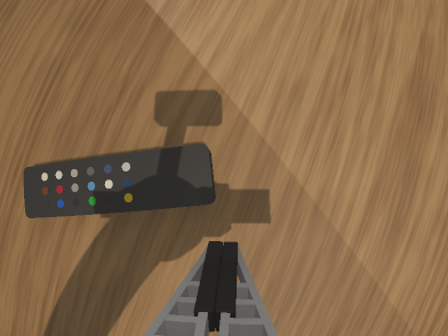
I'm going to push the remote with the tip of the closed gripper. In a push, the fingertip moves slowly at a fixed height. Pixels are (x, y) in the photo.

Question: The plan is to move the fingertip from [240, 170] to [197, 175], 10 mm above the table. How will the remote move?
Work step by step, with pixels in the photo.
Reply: In the photo, it goes mostly left.
The center of mass is at [109, 185].
The push's line passes through the center of mass.
Pushing left, through the center of mass, slides it with almost no turn.
Answer: It slides along with almost no turn.
